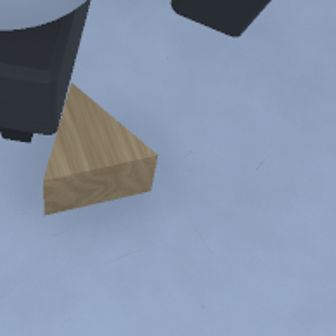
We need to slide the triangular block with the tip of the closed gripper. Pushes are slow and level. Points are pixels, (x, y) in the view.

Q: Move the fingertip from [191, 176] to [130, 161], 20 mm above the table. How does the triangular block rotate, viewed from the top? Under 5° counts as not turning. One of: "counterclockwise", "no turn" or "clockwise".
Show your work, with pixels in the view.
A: In the view, it goes mostly left.
The center of mass is at [89, 156]. Projected to the push's height, it's at [89, 151].
The push's line passes through the center of mass.
Pushing left, through the center of mass, slides it with almost no turn.
Answer: no turn
